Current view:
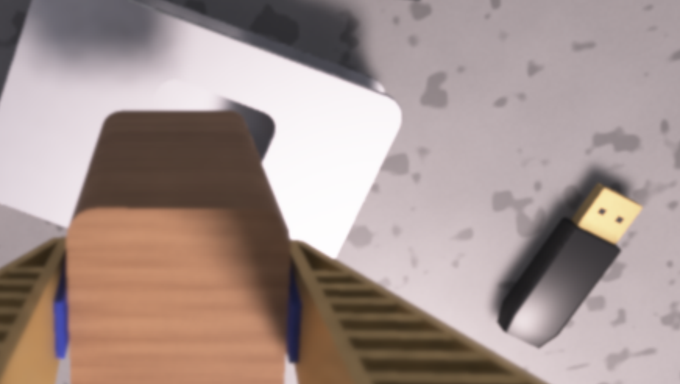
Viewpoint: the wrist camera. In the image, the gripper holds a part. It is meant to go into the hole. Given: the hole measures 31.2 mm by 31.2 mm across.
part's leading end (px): [173, 180]
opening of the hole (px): [199, 154]
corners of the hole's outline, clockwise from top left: [163, 74], [282, 118], [233, 230], [119, 188]
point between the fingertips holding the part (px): [176, 264]
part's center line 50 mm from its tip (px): [175, 260]
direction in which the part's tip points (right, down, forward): [0.08, -0.30, 0.95]
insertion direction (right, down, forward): [0.09, -0.35, 0.93]
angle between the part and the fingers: 3 degrees
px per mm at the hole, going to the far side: 3.9
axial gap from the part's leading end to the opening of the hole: 38.9 mm
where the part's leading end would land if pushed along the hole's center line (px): [174, 133]
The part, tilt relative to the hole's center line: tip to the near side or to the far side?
far side
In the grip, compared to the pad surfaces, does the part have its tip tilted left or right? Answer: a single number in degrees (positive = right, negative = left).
-1
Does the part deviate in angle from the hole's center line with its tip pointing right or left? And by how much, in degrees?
left, 1 degree
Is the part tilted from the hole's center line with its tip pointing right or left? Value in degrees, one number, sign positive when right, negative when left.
-1
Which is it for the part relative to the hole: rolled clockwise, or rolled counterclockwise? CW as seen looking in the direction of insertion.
counterclockwise
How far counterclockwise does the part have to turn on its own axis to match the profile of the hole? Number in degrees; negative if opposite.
-21
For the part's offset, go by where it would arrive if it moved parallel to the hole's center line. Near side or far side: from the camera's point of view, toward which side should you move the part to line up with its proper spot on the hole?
Far side
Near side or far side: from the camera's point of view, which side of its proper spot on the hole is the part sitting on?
Near side
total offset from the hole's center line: 8.2 mm
